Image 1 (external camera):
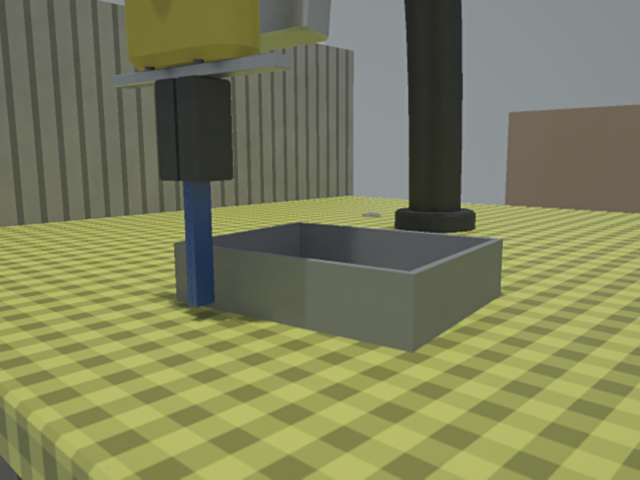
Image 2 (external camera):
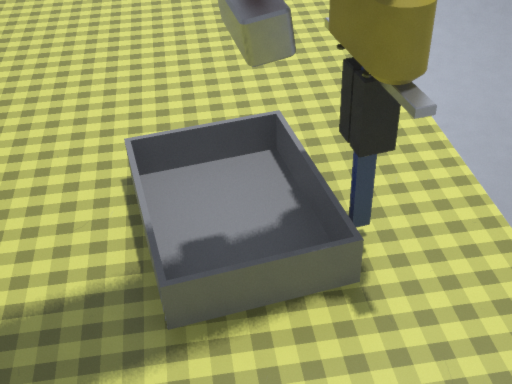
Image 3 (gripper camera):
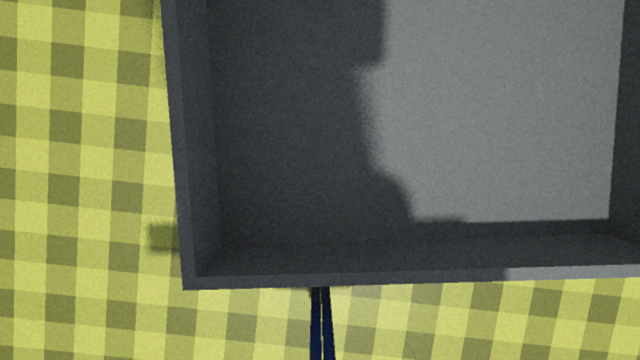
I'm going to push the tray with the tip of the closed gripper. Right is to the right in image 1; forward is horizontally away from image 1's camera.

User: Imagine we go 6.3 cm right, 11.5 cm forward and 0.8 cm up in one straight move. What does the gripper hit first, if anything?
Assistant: The tray
